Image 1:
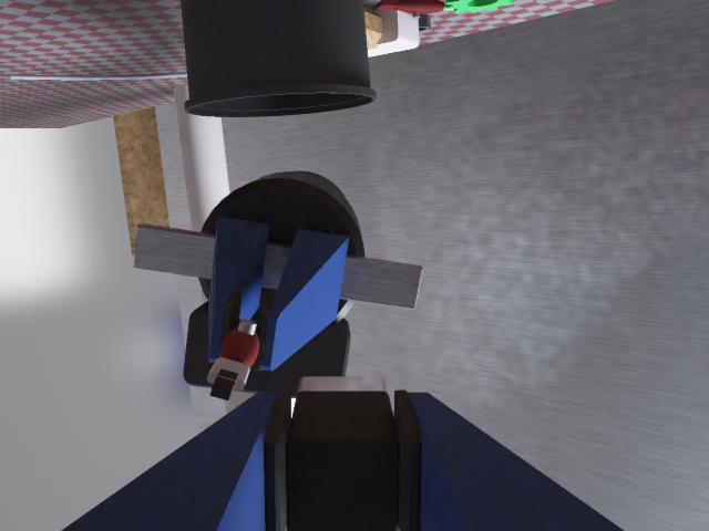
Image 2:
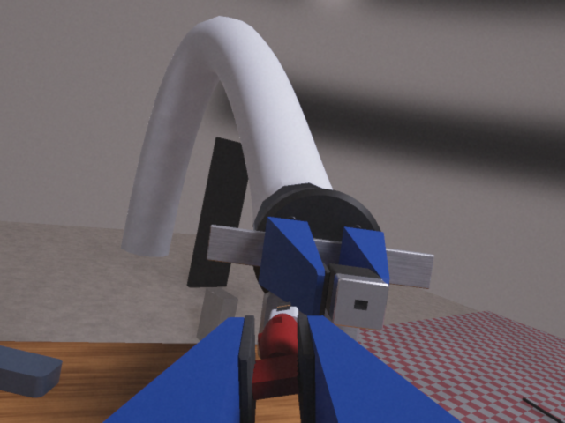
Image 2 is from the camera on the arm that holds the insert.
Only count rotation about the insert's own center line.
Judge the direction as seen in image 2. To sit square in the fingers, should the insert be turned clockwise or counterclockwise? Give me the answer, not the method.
Clockwise
